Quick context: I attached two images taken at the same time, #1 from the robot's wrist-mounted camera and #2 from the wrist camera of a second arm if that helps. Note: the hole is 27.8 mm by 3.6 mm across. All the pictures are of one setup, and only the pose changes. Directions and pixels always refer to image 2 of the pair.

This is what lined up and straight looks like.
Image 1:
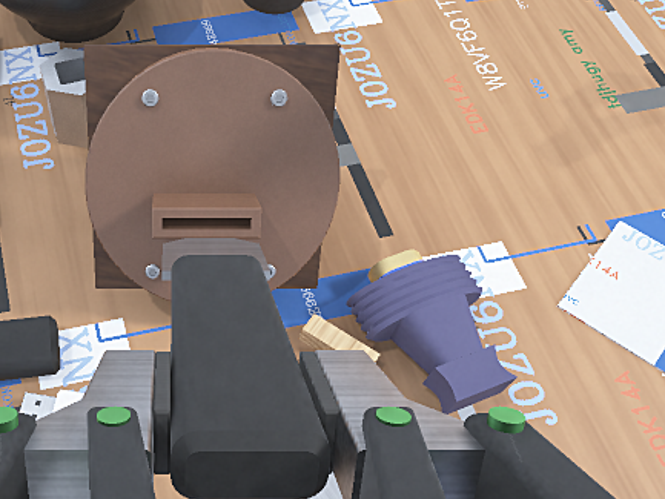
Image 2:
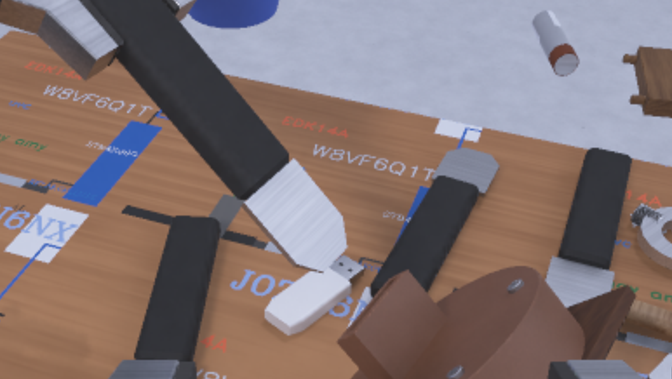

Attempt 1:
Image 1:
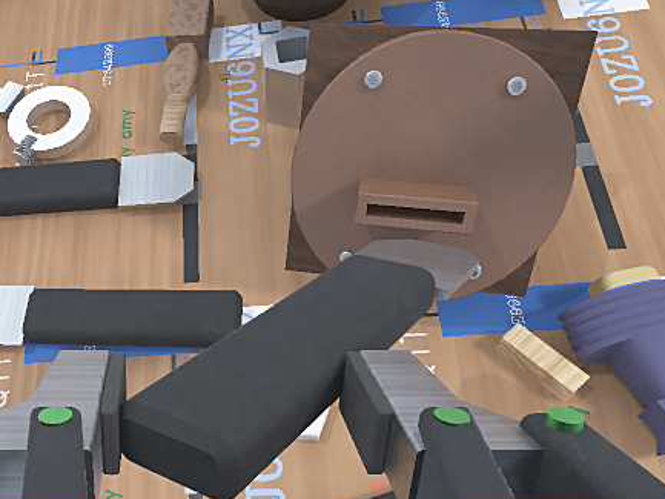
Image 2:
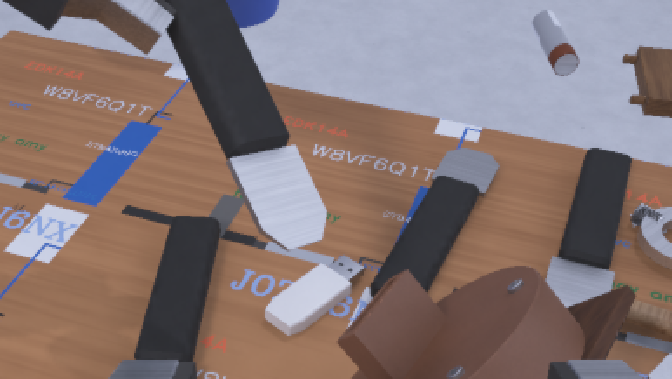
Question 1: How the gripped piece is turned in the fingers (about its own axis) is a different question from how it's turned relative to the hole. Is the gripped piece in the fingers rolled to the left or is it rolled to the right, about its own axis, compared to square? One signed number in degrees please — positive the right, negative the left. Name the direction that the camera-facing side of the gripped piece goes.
+0.9
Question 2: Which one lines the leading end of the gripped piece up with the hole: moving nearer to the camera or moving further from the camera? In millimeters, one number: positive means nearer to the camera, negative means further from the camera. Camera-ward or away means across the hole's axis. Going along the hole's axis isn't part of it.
-2.2
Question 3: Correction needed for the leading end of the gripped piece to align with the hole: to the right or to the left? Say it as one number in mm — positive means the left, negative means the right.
-4.0

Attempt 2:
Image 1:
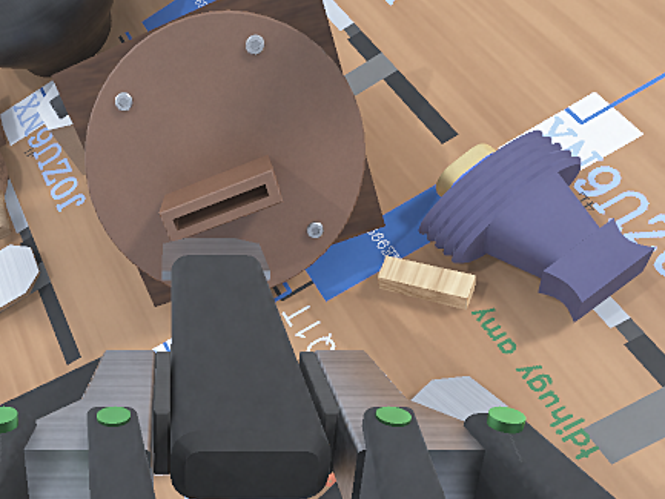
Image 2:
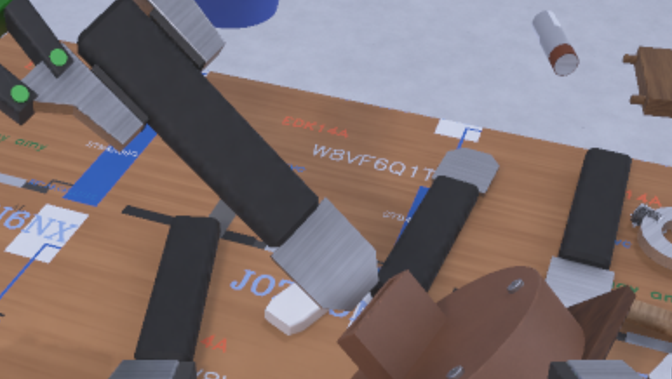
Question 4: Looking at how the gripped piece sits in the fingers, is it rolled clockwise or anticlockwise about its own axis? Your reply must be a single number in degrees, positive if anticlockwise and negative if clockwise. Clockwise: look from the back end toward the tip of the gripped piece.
0.0
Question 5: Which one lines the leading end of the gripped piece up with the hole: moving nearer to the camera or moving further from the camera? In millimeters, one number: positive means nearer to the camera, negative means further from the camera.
+9.2
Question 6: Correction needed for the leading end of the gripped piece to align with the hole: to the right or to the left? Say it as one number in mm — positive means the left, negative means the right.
-0.1
